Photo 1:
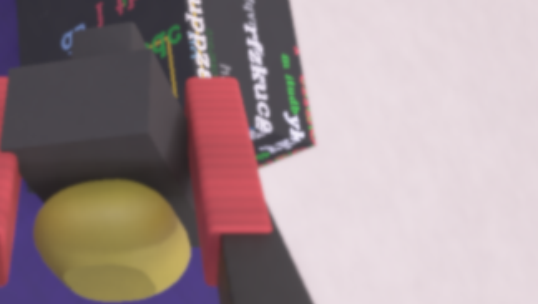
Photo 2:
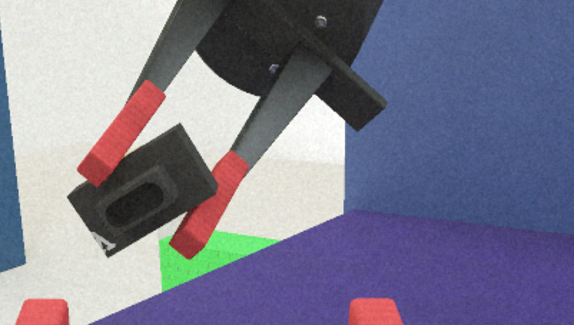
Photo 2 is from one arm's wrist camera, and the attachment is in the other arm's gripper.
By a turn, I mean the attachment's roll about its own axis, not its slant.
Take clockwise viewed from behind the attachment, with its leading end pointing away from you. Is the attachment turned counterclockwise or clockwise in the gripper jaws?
Counterclockwise
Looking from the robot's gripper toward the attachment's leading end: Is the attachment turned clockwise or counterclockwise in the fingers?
Counterclockwise
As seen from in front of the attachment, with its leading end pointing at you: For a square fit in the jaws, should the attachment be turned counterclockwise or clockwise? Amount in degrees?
18.4° counterclockwise
